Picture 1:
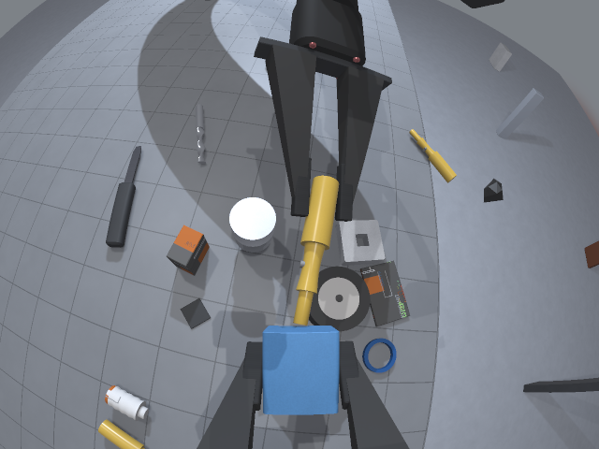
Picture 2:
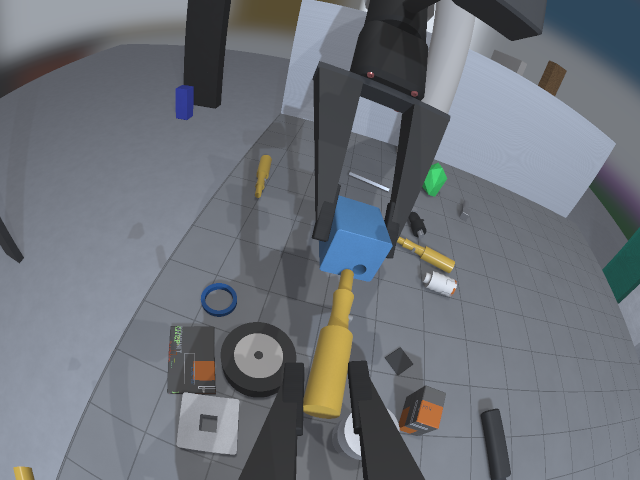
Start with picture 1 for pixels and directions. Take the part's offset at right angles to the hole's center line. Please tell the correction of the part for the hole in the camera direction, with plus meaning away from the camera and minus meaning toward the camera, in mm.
-4.3 mm
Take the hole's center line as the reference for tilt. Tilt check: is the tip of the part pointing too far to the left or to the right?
left
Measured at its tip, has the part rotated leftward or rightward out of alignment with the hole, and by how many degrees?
Leftward, 11°
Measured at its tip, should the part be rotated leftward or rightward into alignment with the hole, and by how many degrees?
Rightward, 11°
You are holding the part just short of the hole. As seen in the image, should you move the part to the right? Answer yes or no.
No
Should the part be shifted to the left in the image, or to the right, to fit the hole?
It should be shifted to the left.
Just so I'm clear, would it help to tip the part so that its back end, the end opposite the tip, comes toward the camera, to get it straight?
Yes
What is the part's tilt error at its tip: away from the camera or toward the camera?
The tip is off by 5° toward the camera.
